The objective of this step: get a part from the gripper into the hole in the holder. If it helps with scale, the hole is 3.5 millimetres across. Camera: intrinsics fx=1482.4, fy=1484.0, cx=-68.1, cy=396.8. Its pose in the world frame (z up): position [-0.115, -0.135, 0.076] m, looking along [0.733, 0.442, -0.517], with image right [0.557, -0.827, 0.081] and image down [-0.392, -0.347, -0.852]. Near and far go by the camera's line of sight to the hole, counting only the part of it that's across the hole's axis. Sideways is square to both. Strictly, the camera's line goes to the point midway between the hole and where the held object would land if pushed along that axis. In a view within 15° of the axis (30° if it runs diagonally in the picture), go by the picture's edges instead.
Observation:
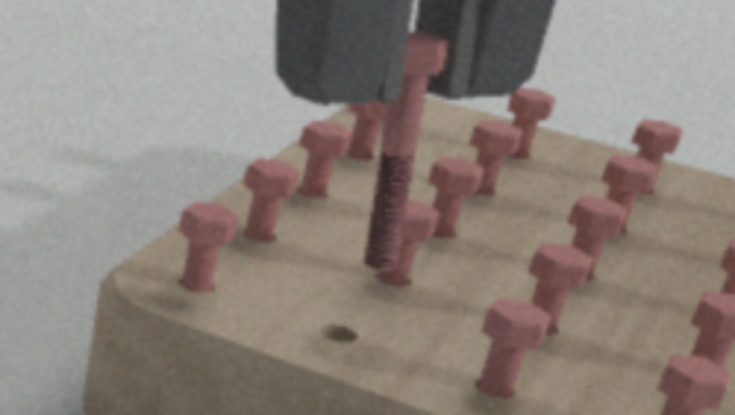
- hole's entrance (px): (339, 333)
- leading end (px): (380, 264)
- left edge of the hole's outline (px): (319, 329)
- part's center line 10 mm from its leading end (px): (397, 153)
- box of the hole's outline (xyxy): [319, 324, 358, 343]
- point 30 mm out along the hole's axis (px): (422, 8)
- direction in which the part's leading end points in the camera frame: [0.00, 0.88, 0.47]
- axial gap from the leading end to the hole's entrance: 8.4 mm
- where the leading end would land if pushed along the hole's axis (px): (358, 349)
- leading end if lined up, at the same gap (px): (360, 250)
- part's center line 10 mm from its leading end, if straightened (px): (409, 156)
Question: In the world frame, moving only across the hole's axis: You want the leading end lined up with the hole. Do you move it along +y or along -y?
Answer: +y
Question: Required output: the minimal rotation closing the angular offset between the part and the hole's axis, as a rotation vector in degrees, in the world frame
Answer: [6, 0, 0]
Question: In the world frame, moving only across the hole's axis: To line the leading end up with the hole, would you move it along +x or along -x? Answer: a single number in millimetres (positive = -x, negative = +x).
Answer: -1.7
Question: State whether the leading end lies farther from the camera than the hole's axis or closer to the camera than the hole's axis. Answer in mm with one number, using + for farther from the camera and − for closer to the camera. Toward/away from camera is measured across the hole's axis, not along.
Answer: -2.3
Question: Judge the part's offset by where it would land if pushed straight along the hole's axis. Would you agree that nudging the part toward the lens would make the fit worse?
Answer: Yes
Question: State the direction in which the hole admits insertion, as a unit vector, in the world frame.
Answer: [0.00, 0.00, -1.00]
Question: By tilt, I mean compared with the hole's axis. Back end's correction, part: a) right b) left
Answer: a
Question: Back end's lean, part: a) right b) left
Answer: b
